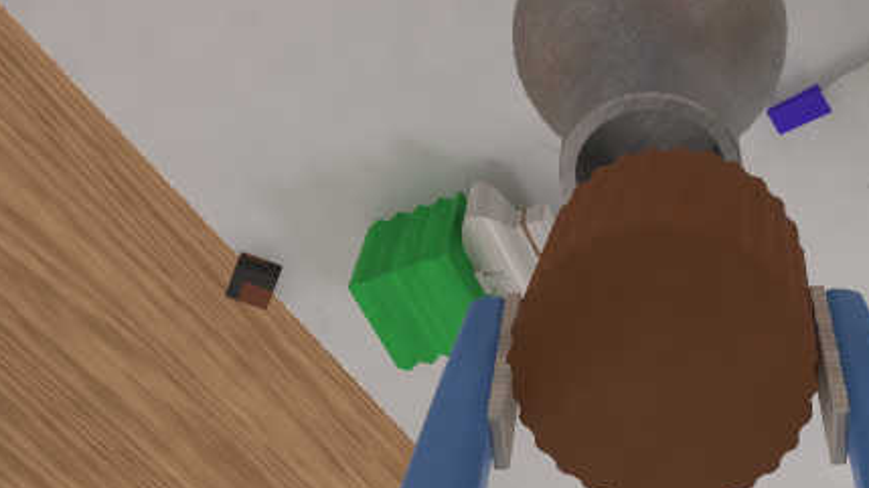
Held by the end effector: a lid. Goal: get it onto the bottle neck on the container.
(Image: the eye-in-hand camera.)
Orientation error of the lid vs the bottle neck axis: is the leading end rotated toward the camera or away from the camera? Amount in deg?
Away, 13°

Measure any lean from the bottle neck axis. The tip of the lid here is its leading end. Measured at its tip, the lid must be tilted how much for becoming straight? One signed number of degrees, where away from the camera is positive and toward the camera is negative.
-13°

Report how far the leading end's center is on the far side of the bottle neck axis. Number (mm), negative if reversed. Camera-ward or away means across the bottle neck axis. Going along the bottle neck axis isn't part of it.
-4.3

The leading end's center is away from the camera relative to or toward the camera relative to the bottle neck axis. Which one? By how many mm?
Toward, 4.3 mm

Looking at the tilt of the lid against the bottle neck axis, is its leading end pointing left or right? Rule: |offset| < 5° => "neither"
neither

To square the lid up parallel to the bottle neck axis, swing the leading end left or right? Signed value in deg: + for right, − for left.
-4

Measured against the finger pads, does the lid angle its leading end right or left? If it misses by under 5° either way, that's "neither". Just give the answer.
neither
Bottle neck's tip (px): (650, 175)
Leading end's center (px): (674, 270)
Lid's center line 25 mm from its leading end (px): (662, 355)
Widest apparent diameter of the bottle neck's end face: 177 px
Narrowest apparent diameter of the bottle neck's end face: 151 px
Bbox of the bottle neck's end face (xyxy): [562, 97, 739, 248]
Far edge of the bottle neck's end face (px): (652, 248)
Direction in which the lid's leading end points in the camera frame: [0.12, -0.28, 0.95]
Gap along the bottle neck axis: 31.2 mm
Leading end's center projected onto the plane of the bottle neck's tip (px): (669, 151)
